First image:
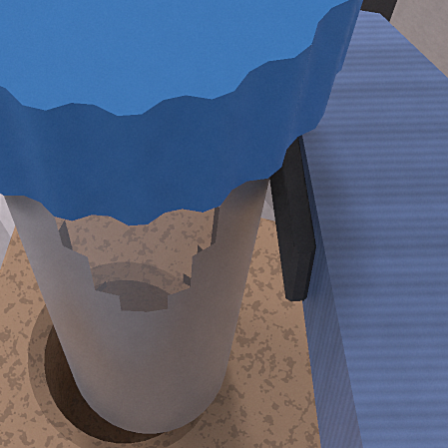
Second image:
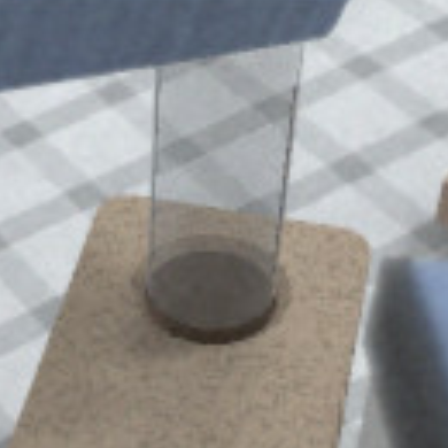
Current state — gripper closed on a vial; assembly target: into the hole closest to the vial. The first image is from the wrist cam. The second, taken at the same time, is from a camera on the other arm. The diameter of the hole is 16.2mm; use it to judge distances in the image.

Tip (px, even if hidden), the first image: (149, 353)
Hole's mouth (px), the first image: (123, 355)
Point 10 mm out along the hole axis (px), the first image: (119, 332)
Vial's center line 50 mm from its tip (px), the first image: (134, 155)
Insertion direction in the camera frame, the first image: [0.04, 0.46, 0.89]
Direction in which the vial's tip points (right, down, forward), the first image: [0.04, 0.46, 0.89]
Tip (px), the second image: (210, 288)
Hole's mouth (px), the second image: (210, 287)
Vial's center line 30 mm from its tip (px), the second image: (226, 87)
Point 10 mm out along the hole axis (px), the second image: (215, 226)
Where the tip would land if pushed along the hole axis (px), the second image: (209, 302)
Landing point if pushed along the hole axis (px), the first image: (149, 359)
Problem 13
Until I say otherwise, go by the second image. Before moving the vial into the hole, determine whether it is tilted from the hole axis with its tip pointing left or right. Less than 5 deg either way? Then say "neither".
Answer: neither
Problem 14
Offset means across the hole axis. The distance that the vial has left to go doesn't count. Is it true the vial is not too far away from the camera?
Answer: Yes
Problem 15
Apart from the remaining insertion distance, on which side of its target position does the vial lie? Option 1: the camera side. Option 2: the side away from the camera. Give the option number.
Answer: 1
